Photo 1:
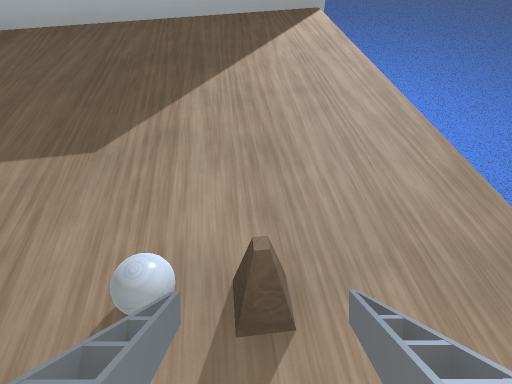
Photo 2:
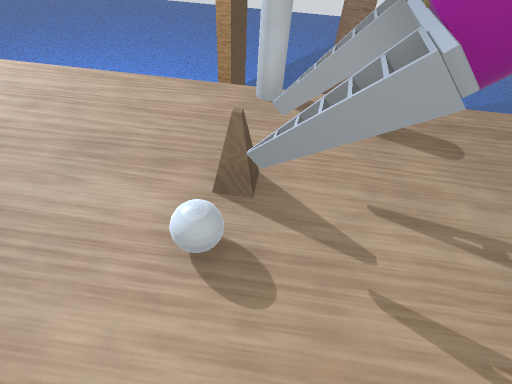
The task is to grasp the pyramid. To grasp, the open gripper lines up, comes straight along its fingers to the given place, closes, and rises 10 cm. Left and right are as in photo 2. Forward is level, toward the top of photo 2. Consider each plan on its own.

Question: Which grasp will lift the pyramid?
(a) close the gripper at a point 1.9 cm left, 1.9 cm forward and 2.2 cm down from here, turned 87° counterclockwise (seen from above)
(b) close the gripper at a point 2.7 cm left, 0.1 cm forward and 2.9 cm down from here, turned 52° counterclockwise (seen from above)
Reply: (b)

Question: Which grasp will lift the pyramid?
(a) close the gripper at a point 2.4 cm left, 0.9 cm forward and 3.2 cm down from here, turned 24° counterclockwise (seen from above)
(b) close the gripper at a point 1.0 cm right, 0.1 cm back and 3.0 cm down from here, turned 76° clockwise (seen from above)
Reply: (a)

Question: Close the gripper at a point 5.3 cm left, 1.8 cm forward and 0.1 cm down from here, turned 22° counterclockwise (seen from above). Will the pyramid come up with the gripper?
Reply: No
